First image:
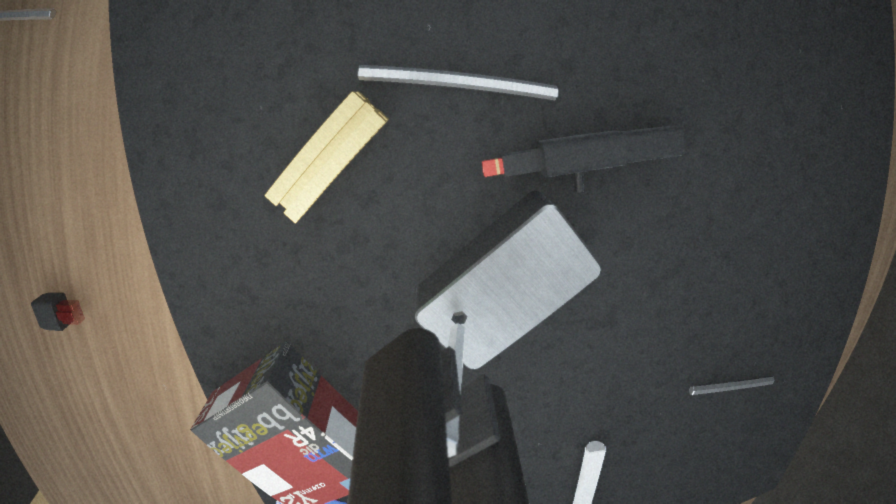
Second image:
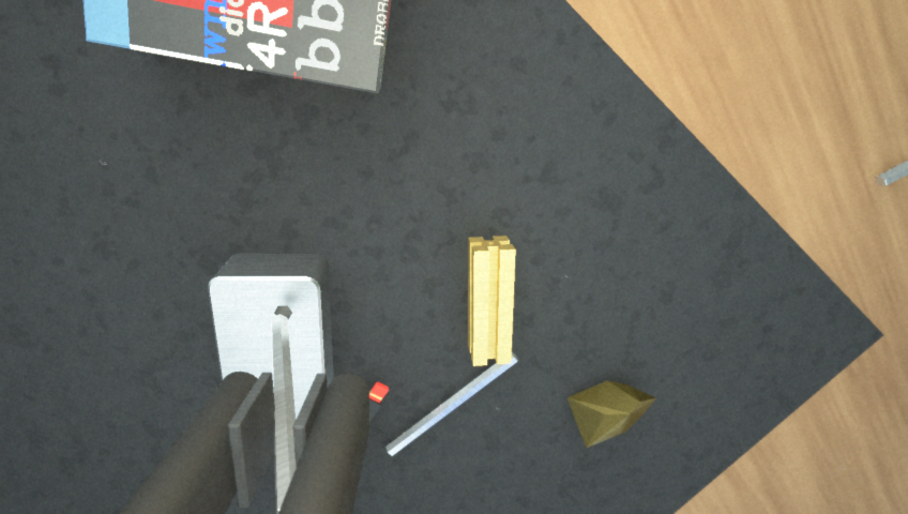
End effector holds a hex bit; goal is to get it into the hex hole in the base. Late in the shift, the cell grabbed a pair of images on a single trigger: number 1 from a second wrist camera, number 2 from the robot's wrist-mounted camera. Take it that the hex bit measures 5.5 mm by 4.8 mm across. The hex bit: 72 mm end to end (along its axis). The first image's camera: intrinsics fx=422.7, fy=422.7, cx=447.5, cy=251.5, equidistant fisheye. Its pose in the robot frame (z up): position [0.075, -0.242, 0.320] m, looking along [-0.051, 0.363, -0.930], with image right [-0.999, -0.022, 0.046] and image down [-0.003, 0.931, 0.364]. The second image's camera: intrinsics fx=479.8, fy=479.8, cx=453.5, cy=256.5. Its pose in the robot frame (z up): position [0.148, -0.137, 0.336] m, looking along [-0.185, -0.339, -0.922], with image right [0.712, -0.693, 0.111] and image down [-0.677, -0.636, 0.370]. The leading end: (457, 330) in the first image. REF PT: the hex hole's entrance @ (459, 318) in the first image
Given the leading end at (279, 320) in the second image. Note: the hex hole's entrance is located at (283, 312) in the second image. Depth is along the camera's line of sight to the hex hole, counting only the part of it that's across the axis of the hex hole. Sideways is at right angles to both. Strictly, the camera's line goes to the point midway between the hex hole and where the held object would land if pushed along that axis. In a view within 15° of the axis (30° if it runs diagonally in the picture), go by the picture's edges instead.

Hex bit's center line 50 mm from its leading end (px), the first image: (450, 397)

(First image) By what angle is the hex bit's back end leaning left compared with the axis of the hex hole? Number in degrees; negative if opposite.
4.2

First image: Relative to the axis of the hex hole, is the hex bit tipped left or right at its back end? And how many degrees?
Left, 4.2 deg
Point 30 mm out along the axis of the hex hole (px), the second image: (260, 363)
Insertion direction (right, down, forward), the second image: [-0.11, -0.37, 0.92]
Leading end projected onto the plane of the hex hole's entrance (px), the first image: (456, 319)
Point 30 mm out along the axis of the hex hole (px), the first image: (466, 367)
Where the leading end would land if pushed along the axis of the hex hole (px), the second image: (284, 309)

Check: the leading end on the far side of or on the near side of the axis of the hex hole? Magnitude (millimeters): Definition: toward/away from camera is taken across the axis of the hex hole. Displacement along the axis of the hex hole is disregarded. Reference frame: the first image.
0 mm

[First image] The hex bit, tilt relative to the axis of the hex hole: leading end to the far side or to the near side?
Far side

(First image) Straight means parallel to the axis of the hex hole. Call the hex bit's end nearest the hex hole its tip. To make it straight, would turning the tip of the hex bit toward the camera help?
Yes

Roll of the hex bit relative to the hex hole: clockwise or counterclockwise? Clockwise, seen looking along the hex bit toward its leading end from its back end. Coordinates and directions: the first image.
Counterclockwise
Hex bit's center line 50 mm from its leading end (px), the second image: (285, 433)

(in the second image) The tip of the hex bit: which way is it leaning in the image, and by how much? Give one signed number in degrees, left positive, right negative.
13.9°
